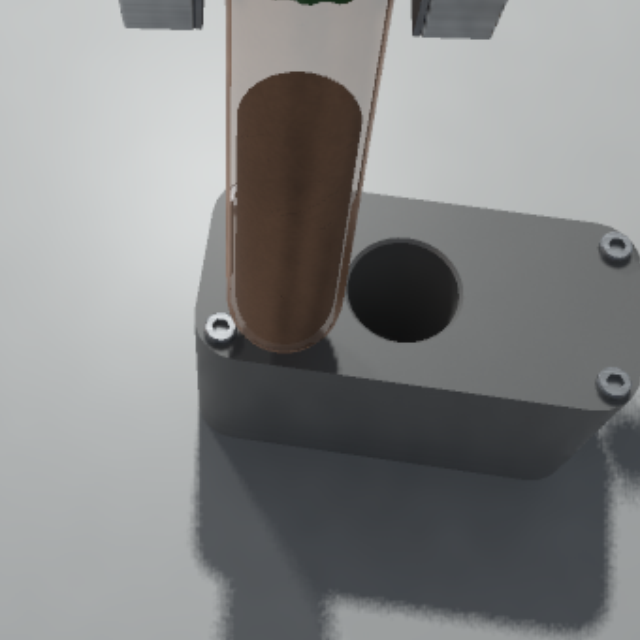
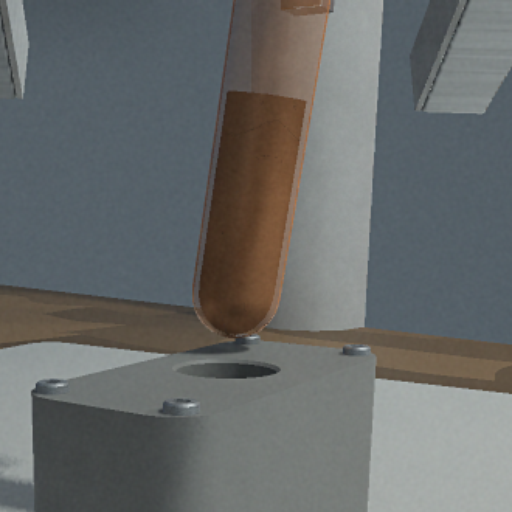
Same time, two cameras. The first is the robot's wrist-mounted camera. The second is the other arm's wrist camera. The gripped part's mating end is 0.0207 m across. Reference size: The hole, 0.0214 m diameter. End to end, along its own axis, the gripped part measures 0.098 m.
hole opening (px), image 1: (403, 290)
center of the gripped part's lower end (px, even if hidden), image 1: (282, 325)
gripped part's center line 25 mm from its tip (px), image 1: (289, 243)
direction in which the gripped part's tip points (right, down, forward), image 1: [0.00, 0.50, 0.87]
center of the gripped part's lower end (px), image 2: (229, 336)
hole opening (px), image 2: (226, 368)
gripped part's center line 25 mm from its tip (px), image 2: (245, 230)
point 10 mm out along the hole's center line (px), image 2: (227, 321)
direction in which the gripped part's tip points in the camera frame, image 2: [-0.13, 0.95, 0.28]
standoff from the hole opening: 3.1 mm
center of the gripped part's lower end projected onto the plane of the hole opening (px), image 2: (228, 349)
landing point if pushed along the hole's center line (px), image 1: (281, 332)

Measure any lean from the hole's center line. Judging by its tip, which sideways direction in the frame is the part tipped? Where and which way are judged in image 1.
Right

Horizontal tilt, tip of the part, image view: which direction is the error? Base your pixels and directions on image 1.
Right

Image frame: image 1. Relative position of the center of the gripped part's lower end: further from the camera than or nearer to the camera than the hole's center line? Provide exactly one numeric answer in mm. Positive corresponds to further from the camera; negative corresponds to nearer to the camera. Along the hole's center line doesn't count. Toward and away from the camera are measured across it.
-14.8

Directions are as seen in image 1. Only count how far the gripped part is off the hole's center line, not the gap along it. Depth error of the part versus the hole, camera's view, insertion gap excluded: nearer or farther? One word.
nearer

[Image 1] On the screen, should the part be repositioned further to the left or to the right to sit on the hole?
It should be repositioned further to the right.

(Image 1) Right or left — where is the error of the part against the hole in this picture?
Left

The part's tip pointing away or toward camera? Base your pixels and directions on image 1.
toward

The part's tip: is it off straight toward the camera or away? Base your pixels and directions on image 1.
Toward, by 7.5°.
